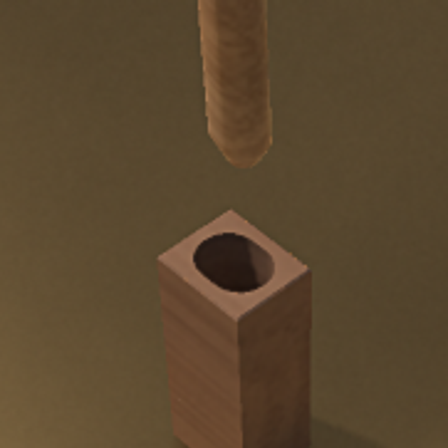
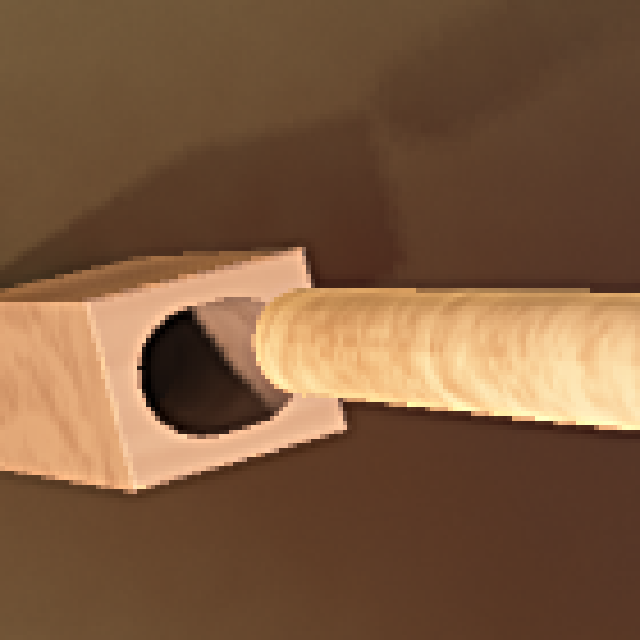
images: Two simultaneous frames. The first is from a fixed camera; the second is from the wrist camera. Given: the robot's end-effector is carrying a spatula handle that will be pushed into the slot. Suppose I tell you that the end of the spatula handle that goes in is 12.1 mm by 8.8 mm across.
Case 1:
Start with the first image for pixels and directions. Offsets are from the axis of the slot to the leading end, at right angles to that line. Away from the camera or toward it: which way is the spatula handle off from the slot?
away
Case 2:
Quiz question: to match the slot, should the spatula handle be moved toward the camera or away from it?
Toward it
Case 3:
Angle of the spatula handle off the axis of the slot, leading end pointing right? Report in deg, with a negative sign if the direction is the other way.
1.2
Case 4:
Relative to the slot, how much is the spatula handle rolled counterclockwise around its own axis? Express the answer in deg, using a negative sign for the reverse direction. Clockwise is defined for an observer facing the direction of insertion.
-14.7
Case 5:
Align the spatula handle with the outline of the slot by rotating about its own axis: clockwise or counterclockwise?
Counterclockwise
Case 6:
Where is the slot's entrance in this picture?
(233, 262)
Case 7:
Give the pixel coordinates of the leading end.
(241, 153)
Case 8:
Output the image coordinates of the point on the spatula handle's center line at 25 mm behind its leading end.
(233, 28)
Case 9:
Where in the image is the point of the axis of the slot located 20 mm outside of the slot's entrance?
(230, 176)
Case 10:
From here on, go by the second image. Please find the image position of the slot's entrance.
(221, 366)
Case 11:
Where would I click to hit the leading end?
(307, 340)
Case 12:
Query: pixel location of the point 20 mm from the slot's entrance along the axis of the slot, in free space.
(302, 370)
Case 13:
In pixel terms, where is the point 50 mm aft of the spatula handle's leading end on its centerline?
(571, 355)
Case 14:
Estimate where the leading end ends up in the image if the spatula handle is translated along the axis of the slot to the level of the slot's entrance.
(213, 339)
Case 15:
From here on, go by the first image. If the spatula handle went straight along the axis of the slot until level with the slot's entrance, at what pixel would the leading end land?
(244, 254)
